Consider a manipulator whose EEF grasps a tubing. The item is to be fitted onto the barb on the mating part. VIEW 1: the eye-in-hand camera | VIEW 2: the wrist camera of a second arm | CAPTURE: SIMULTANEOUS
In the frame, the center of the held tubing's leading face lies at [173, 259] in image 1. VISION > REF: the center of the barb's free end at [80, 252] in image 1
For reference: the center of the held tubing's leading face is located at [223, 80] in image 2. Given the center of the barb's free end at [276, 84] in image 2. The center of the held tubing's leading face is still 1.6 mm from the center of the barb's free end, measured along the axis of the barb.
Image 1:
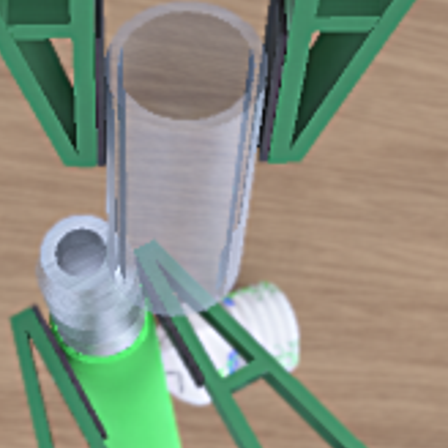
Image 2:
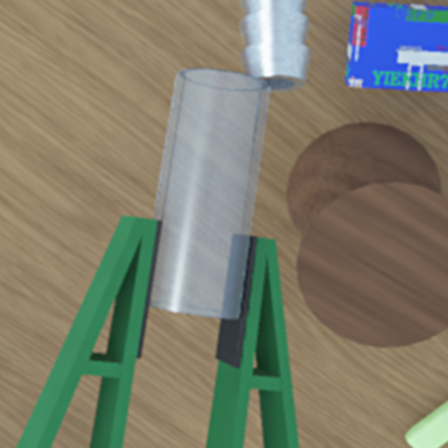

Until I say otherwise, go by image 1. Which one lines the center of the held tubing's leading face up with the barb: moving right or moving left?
left
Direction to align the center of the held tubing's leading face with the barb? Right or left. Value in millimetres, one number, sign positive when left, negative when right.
11.2
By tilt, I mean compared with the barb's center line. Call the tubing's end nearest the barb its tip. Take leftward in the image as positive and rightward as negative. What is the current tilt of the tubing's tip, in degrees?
7°
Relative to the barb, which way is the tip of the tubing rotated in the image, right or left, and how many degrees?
Left, 7 degrees
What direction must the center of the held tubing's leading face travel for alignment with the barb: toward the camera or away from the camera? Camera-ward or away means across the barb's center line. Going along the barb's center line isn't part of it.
away
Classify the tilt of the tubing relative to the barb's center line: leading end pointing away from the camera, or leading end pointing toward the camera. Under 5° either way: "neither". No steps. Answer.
toward
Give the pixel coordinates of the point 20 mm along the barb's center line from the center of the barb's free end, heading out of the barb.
[61, 190]
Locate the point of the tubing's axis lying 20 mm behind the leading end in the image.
[179, 170]
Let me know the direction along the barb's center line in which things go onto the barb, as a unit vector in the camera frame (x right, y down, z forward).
[0.16, 0.30, 0.94]
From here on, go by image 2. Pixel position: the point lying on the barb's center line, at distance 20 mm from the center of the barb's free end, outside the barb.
[279, 192]
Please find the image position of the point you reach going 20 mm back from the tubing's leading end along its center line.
[206, 194]
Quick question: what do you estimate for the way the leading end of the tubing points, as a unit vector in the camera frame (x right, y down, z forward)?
[0.15, -0.97, 0.20]
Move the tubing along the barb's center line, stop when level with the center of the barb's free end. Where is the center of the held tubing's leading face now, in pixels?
[223, 71]
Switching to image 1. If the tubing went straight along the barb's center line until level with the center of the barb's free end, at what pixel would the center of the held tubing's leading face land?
[174, 264]
